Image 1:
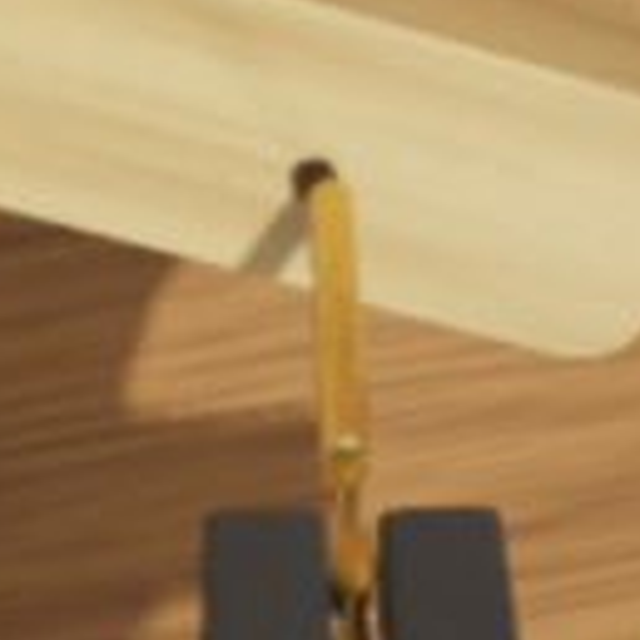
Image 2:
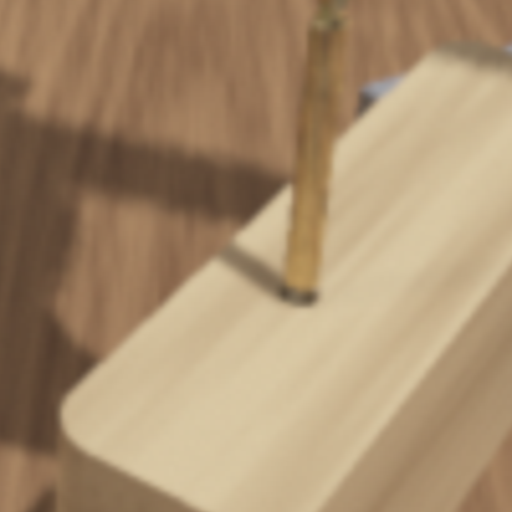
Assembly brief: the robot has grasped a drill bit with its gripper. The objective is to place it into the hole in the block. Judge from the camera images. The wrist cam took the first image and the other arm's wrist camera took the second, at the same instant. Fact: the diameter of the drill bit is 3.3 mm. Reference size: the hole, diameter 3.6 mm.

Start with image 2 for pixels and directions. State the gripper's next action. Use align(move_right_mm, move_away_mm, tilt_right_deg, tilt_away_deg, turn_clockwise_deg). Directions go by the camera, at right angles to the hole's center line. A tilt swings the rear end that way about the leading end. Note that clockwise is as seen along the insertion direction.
align(0.0, 1.1, 2, -3, 0)
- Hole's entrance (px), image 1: x=313, y=181
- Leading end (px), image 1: x=330, y=196
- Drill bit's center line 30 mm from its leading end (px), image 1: x=348, y=511
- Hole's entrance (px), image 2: x=299, y=292
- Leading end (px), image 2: x=300, y=281
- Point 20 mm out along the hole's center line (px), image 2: x=329, y=107
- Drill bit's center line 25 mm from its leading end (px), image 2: x=328, y=31
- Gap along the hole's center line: 2.1 mm
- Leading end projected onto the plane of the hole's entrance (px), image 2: x=298, y=300
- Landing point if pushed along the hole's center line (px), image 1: x=328, y=180

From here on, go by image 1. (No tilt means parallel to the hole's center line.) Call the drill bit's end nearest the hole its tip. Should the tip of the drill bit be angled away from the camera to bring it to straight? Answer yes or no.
yes

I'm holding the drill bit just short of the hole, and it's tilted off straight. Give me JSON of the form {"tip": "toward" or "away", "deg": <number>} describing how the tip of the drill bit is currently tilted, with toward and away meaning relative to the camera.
{"tip": "toward", "deg": 2.2}

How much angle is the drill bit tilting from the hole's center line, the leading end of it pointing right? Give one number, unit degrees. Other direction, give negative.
+3.3
